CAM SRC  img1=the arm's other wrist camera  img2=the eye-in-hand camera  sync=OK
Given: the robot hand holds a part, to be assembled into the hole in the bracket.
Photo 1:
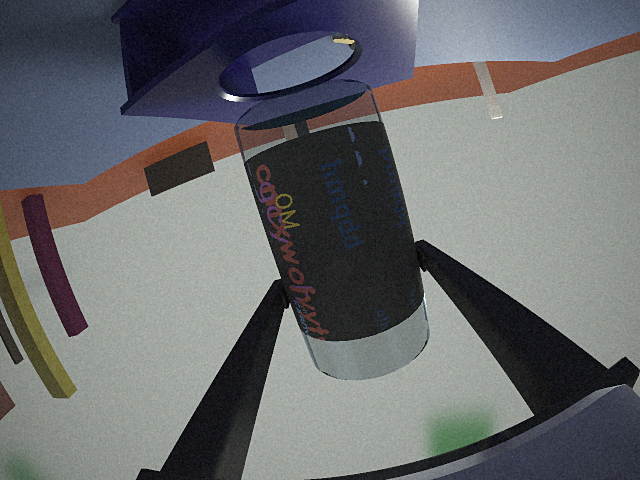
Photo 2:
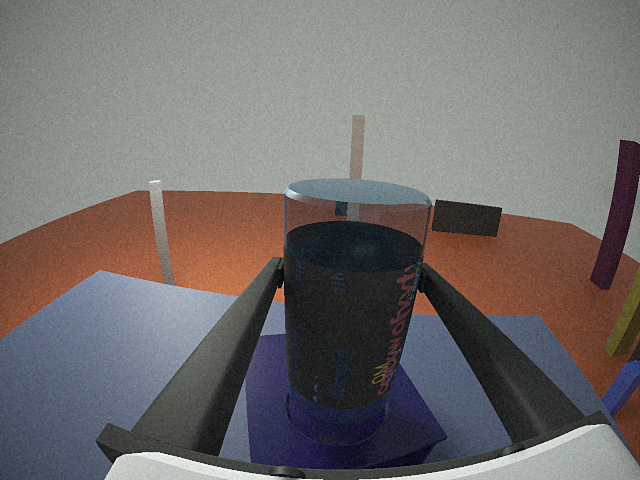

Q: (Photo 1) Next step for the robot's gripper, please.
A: It's lined up and straight, so guide it straight in.
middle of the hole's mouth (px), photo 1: x=290, y=71
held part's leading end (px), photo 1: x=302, y=107
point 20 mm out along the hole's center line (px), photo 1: x=302, y=110
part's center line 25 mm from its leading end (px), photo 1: x=318, y=159
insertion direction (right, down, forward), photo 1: [-0.29, -0.94, -0.20]
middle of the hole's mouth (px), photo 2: x=337, y=403
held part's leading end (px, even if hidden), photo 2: x=339, y=385
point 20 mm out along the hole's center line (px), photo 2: x=340, y=384
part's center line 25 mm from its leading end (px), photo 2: x=342, y=357
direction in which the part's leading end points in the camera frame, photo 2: [-0.04, 0.94, 0.34]
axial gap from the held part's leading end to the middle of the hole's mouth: 18.5 mm
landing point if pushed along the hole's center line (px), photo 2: x=336, y=403
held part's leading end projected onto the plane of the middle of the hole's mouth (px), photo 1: x=291, y=71
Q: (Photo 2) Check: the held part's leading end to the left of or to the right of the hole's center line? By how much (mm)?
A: 0.4 mm left
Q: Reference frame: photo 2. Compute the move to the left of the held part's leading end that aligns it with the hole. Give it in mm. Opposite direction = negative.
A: -0.4
